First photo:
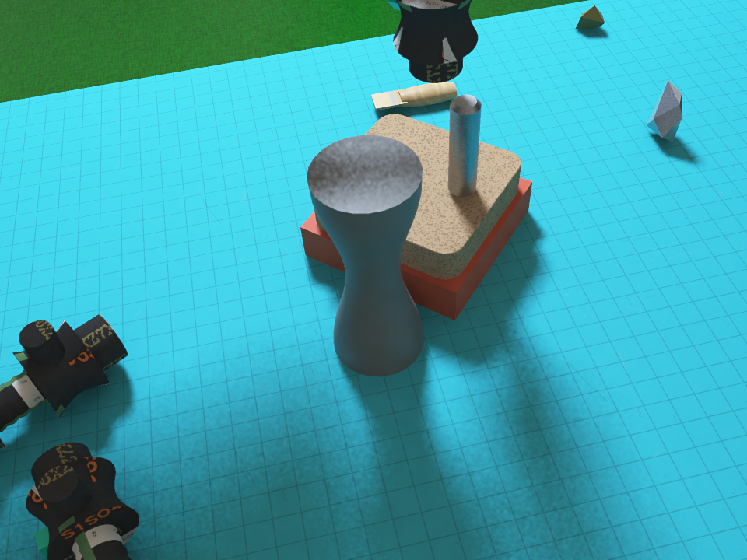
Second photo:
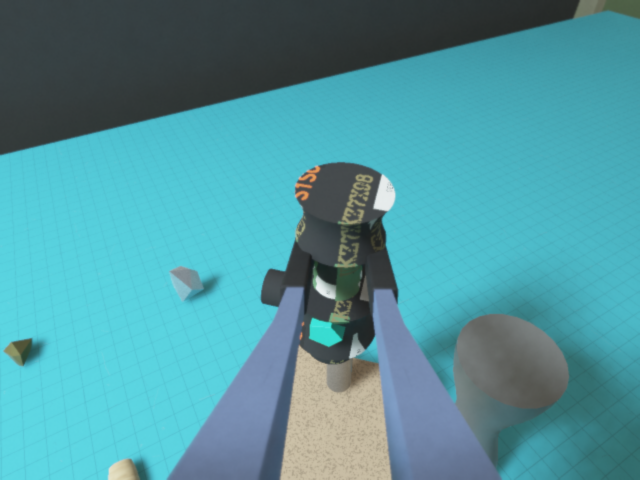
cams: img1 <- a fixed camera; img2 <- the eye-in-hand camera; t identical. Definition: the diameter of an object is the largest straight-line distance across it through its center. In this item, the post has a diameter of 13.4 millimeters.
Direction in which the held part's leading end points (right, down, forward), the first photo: [0.08, 0.62, 0.78]
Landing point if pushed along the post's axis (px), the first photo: (435, 90)
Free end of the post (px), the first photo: (465, 101)
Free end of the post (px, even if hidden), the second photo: (341, 328)
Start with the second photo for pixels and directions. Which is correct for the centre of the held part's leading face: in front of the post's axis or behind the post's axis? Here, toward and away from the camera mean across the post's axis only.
In front
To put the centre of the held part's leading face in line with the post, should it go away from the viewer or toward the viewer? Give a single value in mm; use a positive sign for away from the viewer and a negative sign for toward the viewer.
15
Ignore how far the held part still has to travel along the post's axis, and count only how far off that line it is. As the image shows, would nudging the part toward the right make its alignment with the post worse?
No
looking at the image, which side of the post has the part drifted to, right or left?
left
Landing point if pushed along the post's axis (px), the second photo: (331, 355)
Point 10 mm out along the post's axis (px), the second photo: (341, 315)
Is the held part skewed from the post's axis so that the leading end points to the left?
Yes
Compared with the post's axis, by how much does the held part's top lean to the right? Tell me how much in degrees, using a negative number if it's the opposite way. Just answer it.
2.1
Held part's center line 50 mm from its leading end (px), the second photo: (338, 259)
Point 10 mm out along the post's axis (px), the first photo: (466, 81)
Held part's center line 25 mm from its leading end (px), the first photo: (434, 13)
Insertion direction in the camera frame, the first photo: [0.06, 0.64, 0.76]
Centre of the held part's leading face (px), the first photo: (435, 66)
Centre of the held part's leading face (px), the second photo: (331, 340)
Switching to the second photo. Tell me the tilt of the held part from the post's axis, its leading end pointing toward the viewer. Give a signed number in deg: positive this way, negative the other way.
-0.7
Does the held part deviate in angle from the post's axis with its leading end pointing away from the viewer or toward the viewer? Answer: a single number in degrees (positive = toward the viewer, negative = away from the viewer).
-0.7
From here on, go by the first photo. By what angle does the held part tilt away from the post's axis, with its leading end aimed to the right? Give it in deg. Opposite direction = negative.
1.2
